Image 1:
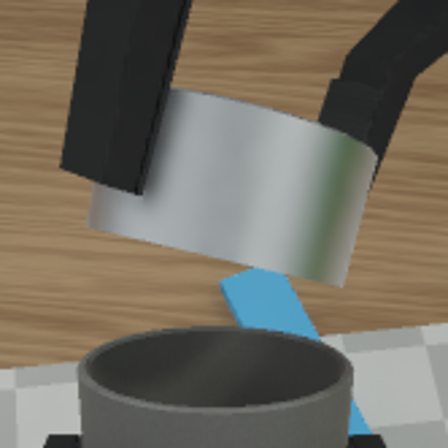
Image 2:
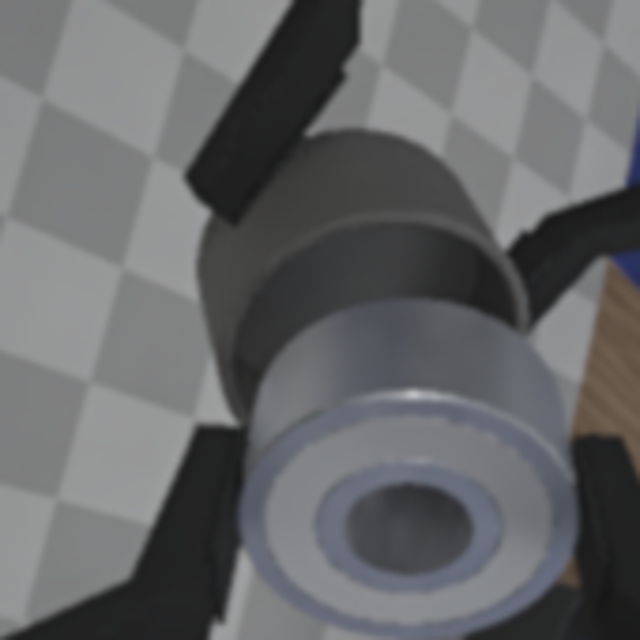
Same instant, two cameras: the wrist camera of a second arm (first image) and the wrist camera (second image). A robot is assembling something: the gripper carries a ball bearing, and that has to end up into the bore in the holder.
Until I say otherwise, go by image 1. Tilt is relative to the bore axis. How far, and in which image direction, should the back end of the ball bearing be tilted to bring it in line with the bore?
13° to the left
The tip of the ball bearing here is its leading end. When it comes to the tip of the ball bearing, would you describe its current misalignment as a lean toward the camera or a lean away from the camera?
Toward
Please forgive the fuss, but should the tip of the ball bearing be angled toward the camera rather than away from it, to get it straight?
No
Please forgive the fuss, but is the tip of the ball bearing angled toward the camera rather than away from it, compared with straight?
Yes
